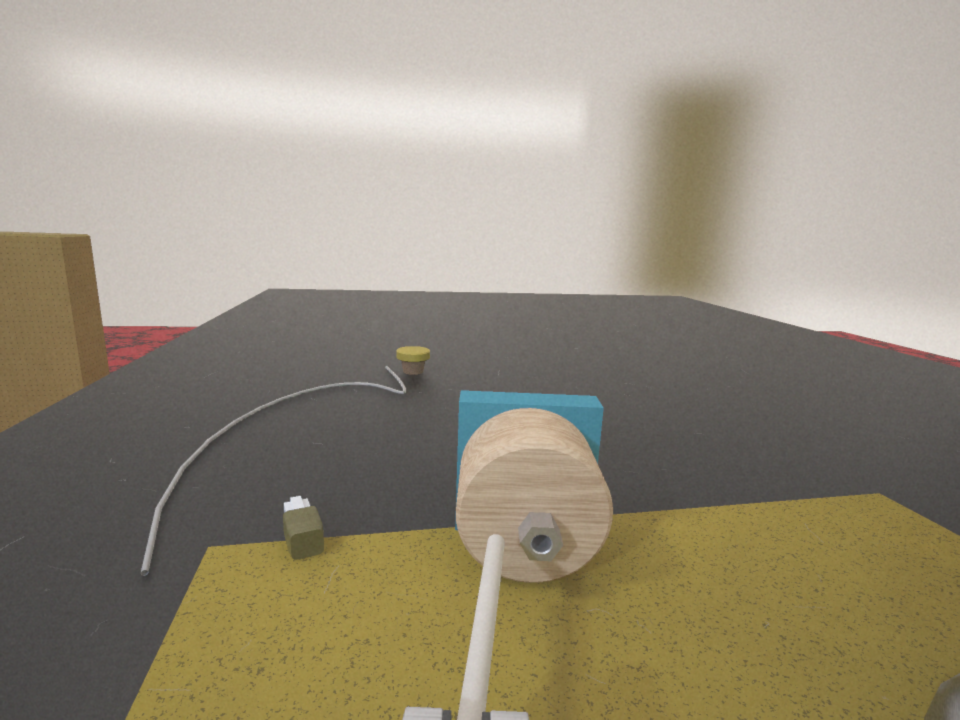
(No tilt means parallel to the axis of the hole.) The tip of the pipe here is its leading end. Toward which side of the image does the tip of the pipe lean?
Right

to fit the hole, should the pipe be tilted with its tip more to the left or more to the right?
left

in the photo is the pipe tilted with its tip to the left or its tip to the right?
right

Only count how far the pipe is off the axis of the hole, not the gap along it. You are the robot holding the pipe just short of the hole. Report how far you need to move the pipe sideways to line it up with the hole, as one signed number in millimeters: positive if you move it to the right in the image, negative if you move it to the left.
+17.4 mm

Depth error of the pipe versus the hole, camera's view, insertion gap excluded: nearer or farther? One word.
nearer
